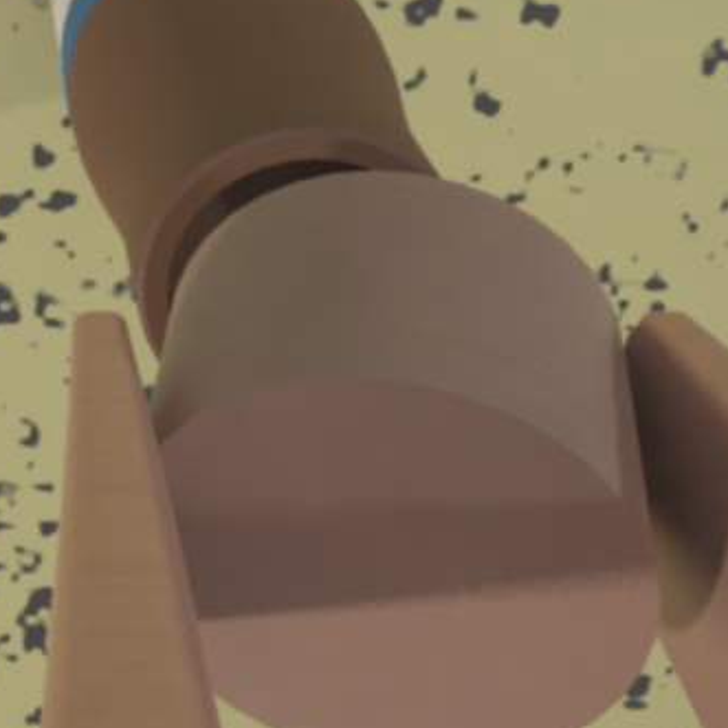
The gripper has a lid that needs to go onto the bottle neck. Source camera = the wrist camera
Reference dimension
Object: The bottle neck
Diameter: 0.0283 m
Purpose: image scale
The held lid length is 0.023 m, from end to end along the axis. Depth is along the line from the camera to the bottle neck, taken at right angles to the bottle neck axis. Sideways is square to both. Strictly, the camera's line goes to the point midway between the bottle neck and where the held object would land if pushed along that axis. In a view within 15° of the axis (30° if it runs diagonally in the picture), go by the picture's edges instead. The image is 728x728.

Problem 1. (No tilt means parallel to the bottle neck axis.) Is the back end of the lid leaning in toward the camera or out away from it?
away
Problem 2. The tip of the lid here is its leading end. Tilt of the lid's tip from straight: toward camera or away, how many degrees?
Toward, 3°
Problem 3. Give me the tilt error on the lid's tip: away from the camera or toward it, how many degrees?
Toward the camera, 3°
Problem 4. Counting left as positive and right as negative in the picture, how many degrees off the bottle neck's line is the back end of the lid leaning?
17°
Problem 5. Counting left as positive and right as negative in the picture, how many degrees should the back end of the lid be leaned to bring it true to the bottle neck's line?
-17°
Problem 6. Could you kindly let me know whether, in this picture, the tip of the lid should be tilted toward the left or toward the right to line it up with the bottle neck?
The tip should be tilted toward the left.
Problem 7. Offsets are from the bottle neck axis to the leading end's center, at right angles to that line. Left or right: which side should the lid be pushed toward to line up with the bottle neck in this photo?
left
